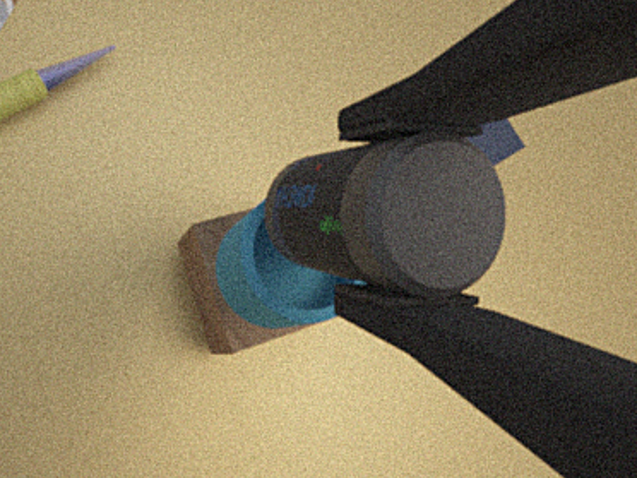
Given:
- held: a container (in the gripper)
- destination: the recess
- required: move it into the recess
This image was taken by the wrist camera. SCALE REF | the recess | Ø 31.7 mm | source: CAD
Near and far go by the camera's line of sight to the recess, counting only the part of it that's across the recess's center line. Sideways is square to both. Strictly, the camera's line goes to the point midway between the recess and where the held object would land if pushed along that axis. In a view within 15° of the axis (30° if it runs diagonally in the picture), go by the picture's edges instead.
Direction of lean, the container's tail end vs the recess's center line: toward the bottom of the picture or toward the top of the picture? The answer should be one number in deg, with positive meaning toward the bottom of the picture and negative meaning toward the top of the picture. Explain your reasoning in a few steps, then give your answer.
Leading end at (313, 212)
50 mm back along its center line: (429, 214)
If it were straight, that would be at (415, 147)
The difference has a component of 65.3 px toward the bottom of the picture
At about 5.33 px/mm, that's 65.3 / 5.33 = 12.3 mm
Its tail end leans asin(12.3 / 50) = 14° that way, so its leading end points toward the top of the picture
Answer: 14

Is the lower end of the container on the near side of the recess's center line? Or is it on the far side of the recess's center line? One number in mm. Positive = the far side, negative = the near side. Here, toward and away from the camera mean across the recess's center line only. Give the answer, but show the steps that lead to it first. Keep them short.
Leading end at (313, 212), recess at (307, 252)
Gap along the axis ≈ 5.5 mm
Pushed straight in, it lands at (306, 216)
Its miss has a component of 16.5 px to the far side
Scale that way ≈ 3.24 px/mm
Offset = 16.5 / 3.24 = 5.1 mm
Answer: 5.1

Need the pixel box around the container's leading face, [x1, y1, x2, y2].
[268, 163, 357, 260]
